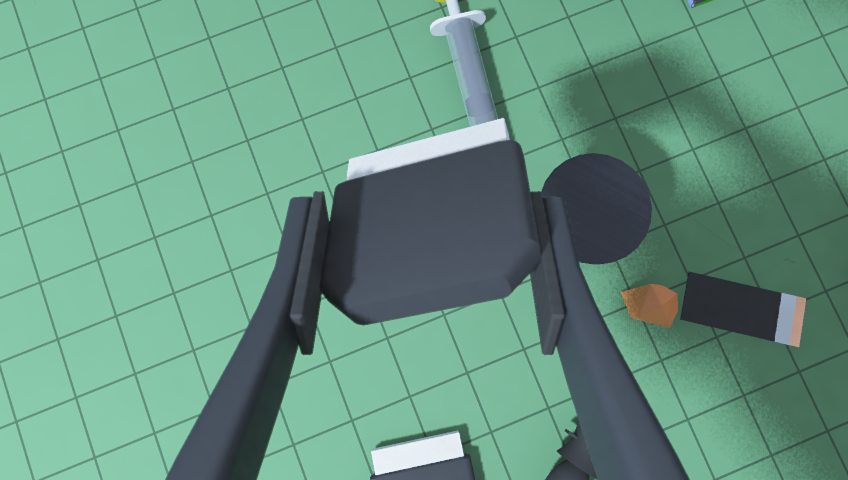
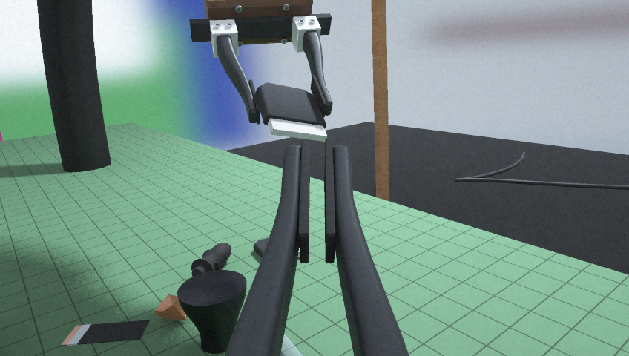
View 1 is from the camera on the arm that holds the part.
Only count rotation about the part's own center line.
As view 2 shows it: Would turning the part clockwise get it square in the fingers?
No
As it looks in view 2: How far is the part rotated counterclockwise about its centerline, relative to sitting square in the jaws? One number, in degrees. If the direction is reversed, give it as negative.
-18
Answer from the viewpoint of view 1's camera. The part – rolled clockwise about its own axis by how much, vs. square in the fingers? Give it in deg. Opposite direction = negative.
-18
